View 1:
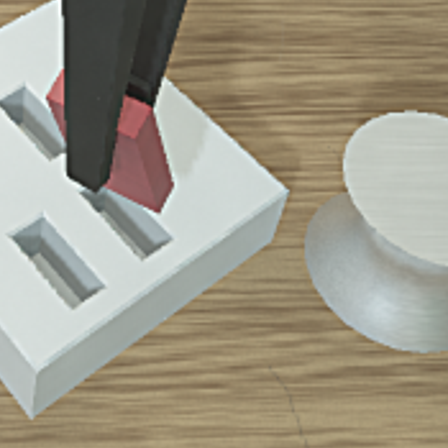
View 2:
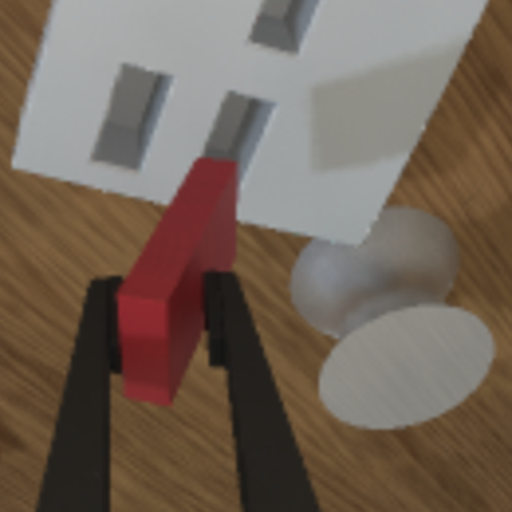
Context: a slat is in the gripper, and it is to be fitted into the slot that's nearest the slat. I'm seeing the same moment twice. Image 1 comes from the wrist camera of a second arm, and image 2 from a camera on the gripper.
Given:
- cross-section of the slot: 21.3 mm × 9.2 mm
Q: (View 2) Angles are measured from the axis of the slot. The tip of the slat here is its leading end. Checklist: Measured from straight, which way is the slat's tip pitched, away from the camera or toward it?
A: The tip is pitched 8° away from the camera.
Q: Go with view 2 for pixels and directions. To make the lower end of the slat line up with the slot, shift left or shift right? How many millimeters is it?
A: Right, 5 mm
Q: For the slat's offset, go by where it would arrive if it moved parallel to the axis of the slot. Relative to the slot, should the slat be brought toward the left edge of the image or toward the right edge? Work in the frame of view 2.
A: It should be brought toward the right edge.
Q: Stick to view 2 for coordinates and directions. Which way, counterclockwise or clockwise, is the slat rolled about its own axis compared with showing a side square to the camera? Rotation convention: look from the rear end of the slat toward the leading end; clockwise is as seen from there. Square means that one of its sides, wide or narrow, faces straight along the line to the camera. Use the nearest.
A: Counterclockwise
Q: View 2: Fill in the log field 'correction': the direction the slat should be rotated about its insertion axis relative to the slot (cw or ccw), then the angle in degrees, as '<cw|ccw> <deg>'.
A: cw 20
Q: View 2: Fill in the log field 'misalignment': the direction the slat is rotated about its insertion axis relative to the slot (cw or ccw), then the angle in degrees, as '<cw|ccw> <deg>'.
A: ccw 20
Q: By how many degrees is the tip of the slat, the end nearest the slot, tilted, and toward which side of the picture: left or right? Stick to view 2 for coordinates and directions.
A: 19° to the right
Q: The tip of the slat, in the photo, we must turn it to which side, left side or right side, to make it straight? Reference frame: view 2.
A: left
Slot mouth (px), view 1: [126, 213]
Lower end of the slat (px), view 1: [126, 180]
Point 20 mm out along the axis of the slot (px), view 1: [136, 159]
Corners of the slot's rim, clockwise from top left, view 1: [79, 190], [110, 171], [174, 237], [143, 258]
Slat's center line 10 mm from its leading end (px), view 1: [120, 162]
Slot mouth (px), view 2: [233, 146]
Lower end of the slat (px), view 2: [217, 207]
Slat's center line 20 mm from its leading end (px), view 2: [184, 273]
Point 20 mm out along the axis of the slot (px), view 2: [245, 211]
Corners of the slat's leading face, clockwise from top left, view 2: [197, 156], [238, 160], [236, 255], [198, 249]
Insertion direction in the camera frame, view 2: [-0.02, -0.49, 0.87]
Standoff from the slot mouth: 18 mm
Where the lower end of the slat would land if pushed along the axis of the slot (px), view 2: [209, 149]
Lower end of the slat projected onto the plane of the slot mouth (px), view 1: [117, 228]
